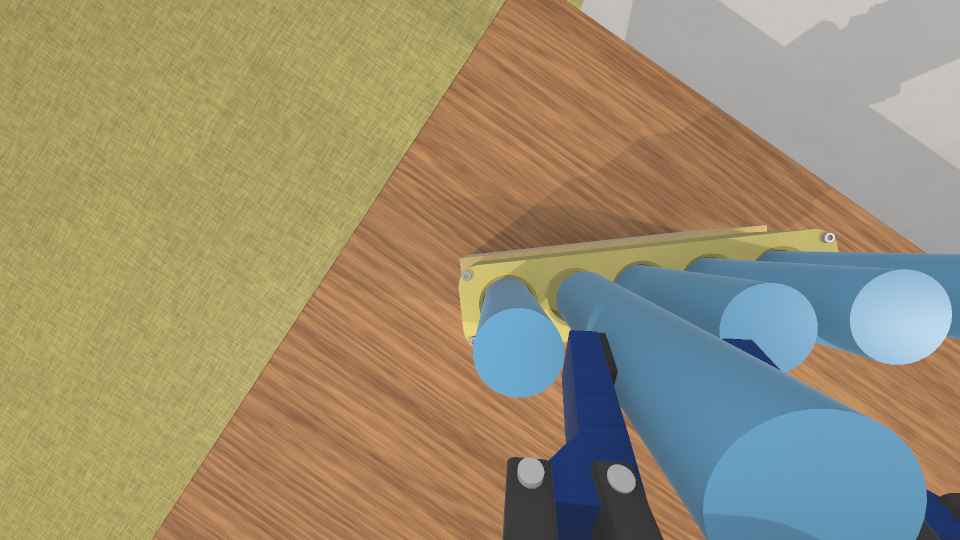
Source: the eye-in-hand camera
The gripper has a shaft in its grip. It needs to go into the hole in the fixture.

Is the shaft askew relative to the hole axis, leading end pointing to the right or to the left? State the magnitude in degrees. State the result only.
right, 0.7°
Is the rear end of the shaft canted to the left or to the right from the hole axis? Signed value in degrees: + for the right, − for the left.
-0.7
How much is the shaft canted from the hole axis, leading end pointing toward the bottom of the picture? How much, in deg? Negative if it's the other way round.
-3.7
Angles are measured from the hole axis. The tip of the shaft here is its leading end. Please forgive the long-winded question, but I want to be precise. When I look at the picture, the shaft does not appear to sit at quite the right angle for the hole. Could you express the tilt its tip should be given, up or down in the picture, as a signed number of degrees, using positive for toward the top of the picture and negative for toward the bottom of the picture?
-3.7°
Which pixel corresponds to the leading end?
[584, 299]
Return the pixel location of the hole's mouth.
[574, 297]
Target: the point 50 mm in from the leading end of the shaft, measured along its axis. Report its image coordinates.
[617, 328]
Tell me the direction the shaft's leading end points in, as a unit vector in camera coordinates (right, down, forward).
[0.06, -0.13, 0.99]
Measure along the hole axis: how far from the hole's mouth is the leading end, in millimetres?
Unclear when looking along the axis: roughly 9 to 31 mm. A side view would help.
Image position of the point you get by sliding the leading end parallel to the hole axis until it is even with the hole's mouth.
[574, 293]
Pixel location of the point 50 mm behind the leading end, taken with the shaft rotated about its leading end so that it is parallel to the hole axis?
[619, 320]
